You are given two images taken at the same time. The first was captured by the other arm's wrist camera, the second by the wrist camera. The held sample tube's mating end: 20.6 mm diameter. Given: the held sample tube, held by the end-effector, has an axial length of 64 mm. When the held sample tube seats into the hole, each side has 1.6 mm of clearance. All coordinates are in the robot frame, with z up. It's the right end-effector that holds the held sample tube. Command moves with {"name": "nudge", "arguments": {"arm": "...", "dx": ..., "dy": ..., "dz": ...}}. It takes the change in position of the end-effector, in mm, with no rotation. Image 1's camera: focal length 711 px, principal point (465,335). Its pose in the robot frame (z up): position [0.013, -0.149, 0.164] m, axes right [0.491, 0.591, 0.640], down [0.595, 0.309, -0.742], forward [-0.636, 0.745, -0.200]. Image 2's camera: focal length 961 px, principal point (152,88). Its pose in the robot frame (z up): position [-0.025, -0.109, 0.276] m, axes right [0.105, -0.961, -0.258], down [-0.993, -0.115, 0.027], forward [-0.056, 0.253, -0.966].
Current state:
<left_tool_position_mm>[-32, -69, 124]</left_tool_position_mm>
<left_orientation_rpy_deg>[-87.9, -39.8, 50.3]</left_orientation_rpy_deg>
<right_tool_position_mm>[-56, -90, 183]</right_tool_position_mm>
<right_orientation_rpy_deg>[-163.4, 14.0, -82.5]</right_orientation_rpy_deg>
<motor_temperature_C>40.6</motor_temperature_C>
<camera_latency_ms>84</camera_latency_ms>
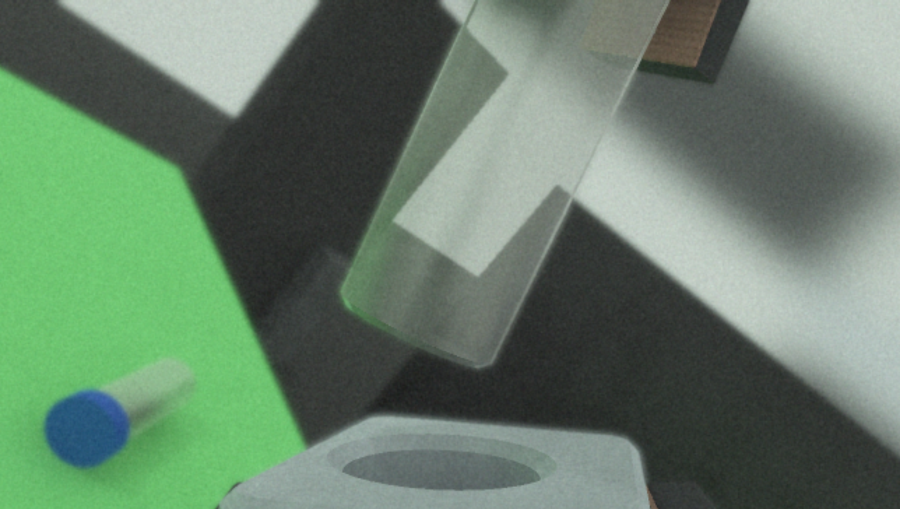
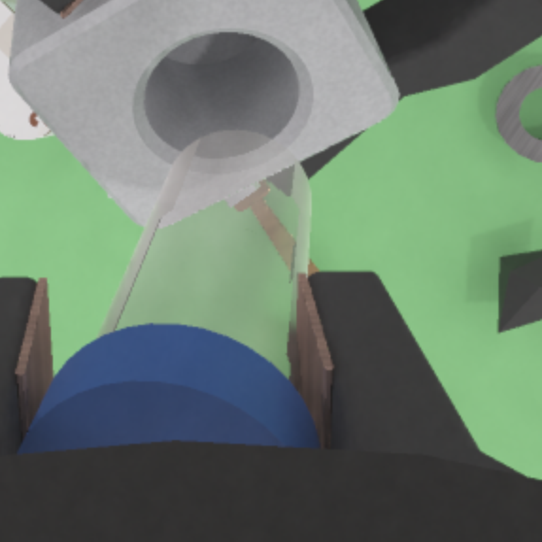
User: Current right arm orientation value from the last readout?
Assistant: [-163.4, 14.0, -82.5]
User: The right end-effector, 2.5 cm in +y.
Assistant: {"name": "nudge", "arguments": {"arm": "right", "dx": 0, "dy": 25, "dz": 0}}
